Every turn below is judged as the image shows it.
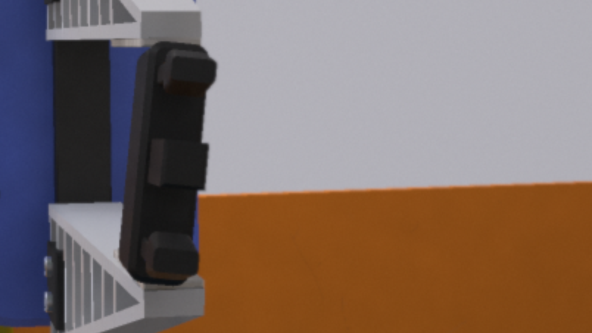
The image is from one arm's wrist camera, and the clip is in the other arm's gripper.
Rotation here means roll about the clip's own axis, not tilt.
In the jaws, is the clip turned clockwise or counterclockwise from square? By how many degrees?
clockwise, 7°
